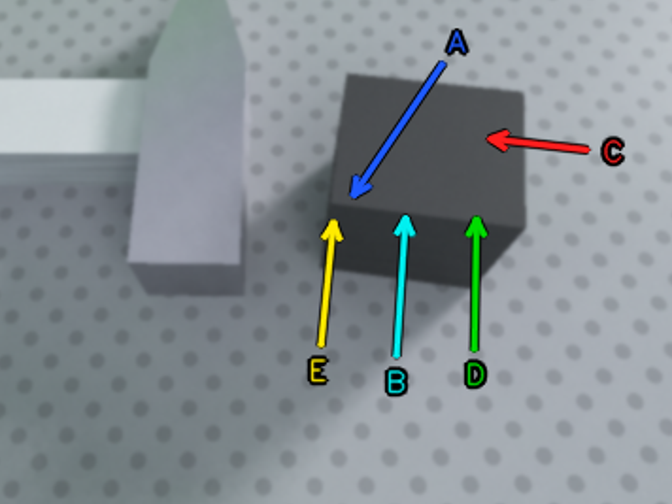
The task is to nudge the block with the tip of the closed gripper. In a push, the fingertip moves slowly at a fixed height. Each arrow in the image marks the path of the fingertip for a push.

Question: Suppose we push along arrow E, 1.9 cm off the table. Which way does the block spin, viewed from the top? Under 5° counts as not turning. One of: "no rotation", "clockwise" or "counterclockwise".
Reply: clockwise
